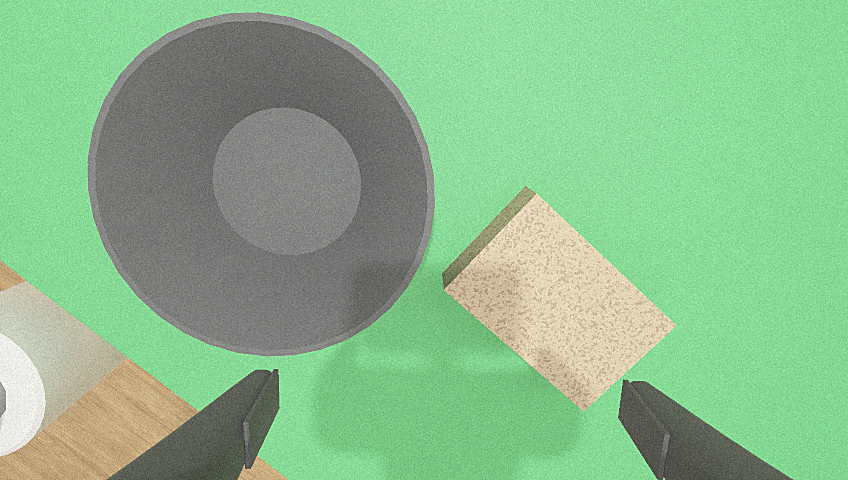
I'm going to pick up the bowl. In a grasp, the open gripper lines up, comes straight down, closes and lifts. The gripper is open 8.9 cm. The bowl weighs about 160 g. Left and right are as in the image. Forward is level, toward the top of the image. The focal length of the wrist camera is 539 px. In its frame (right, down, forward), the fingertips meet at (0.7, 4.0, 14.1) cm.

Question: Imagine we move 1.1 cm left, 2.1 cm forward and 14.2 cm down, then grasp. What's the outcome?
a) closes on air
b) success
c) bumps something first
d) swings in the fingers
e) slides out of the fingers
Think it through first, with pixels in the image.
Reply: Open fingertips: (327, 210) and (502, 216)
Their height above the table: 3.6 cm
Way in: clear.
The fingers overlap it by 1.6 cm from their tips.
Width at the pads: 1.7 cm
Once gripped, the pads press on it about 25° from head-on.
Weight: about 160 g
Center of mass: (278, 188), 7.4 cm horizontally from the middle of where it's gripped
That's more twist than the pads can resist.
Answer: d
